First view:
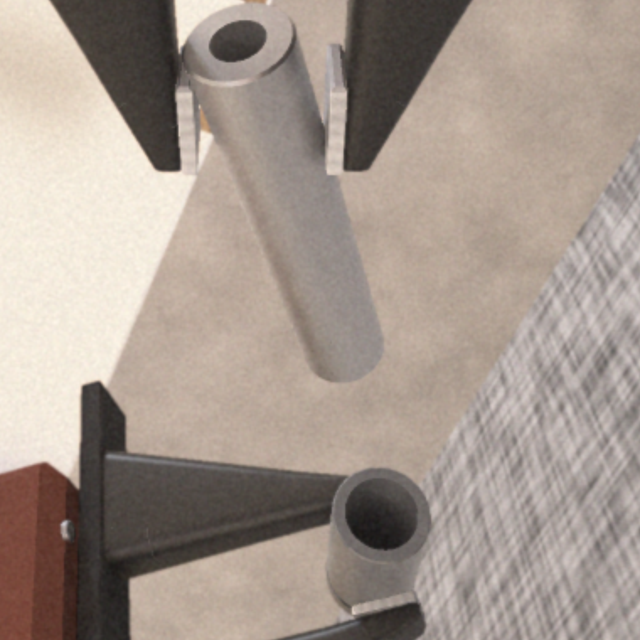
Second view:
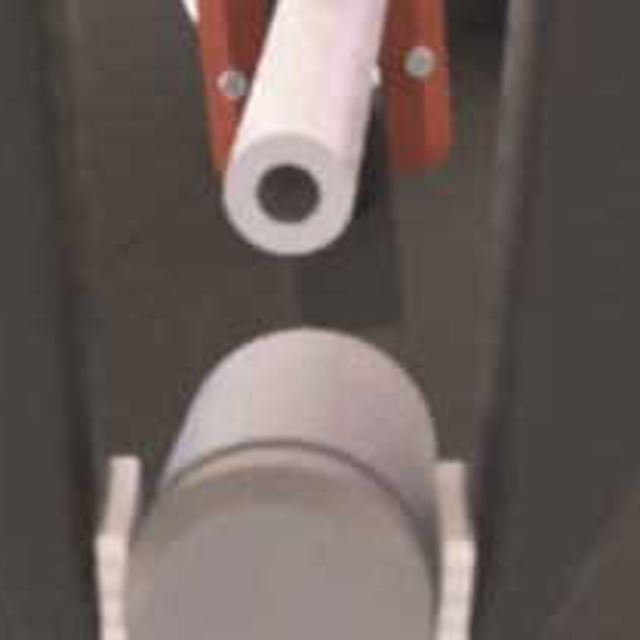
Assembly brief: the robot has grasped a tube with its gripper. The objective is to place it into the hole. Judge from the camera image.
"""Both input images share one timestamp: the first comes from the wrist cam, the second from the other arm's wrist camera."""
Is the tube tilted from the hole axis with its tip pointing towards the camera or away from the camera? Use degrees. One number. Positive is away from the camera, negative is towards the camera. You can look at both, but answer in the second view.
13
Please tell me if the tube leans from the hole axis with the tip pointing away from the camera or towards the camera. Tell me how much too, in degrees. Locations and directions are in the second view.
13° away
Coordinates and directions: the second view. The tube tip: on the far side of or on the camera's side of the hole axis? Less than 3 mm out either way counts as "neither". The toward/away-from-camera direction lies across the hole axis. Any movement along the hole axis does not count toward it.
Camera's side
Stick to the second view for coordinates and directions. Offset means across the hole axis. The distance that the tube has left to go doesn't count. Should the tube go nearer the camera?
No
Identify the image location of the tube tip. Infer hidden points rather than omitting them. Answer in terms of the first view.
(343, 345)
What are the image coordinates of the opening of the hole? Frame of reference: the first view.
(381, 513)
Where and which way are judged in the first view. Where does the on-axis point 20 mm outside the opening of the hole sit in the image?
(390, 468)
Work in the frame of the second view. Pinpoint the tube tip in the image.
(288, 194)
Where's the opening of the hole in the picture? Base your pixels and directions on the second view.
(310, 450)
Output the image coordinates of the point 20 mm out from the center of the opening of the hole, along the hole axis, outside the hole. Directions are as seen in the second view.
(325, 378)
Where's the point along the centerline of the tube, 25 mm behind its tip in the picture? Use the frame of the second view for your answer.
(309, 104)
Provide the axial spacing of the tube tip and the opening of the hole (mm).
54.6
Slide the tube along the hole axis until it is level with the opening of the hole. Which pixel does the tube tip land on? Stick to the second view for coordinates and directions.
(232, 330)
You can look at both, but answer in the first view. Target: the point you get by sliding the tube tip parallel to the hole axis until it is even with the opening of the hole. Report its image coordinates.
(329, 489)
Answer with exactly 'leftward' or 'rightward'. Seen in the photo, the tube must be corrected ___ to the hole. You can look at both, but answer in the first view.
rightward
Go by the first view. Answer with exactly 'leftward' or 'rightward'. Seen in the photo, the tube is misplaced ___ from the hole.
leftward
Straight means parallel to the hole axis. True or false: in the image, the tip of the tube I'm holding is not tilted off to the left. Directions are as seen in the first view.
True
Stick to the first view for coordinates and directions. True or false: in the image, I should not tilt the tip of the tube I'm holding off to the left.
False
